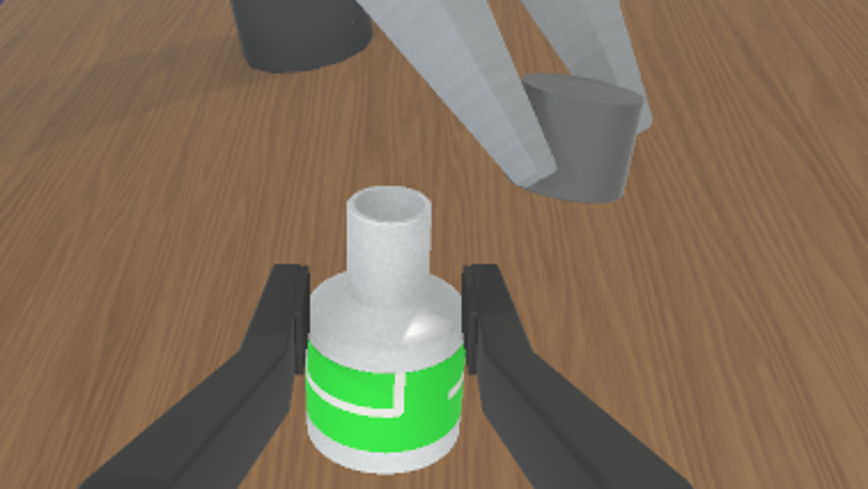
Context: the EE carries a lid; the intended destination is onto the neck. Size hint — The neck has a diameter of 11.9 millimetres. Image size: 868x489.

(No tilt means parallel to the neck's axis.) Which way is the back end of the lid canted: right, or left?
It's canted right.
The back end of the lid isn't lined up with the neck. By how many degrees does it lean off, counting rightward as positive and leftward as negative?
+6°
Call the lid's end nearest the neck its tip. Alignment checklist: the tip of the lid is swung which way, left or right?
left
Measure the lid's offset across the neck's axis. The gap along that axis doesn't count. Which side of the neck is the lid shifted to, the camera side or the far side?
The far side, 5 mm.
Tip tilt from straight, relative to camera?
10° toward the camera.
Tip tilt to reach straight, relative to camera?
10° away from the camera.
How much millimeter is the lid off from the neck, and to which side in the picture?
24 mm to the right
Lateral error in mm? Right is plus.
24 mm
